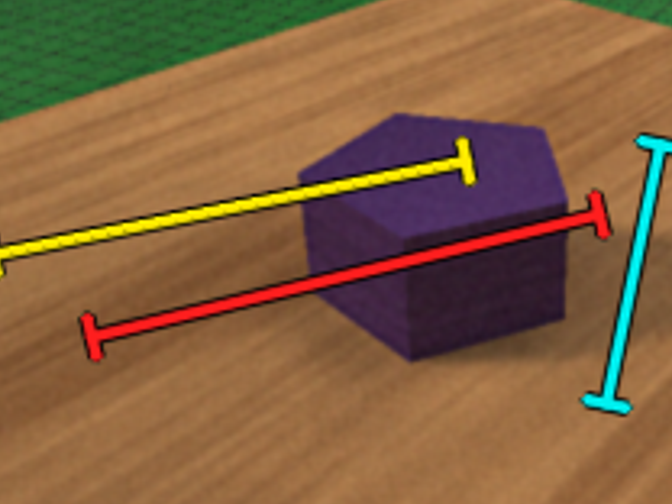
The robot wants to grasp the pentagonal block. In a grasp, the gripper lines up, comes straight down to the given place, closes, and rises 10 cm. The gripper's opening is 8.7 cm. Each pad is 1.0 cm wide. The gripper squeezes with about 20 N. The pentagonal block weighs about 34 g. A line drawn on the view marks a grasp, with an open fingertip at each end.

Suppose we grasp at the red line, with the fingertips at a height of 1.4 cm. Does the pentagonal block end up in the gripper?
Yes
